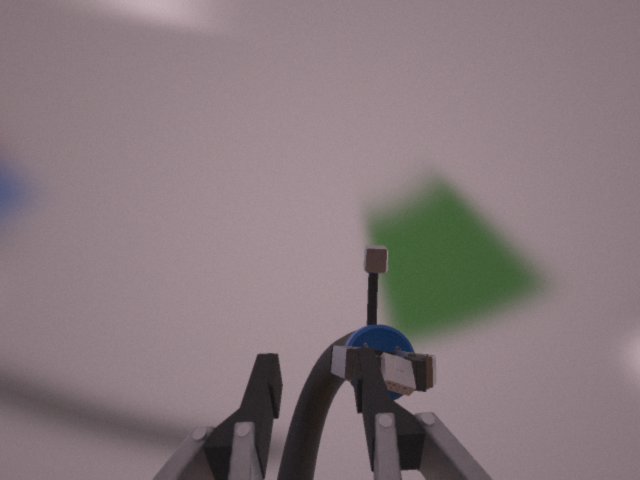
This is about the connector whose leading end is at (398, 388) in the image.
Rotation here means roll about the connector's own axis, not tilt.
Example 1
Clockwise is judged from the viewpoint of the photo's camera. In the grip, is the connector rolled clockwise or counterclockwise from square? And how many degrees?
Clockwise, 16°
